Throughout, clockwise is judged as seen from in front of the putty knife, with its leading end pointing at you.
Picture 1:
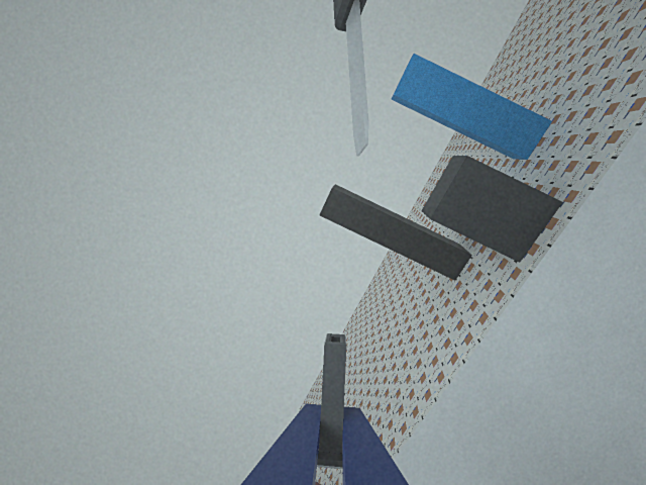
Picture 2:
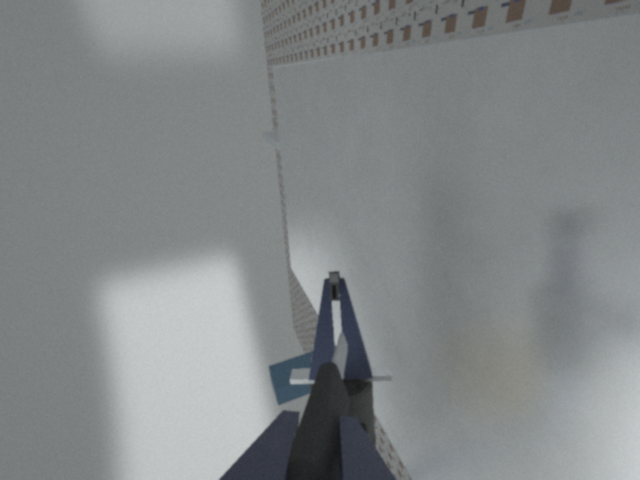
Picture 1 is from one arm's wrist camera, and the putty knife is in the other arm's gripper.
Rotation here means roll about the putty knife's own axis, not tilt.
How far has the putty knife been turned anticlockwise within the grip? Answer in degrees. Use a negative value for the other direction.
-25
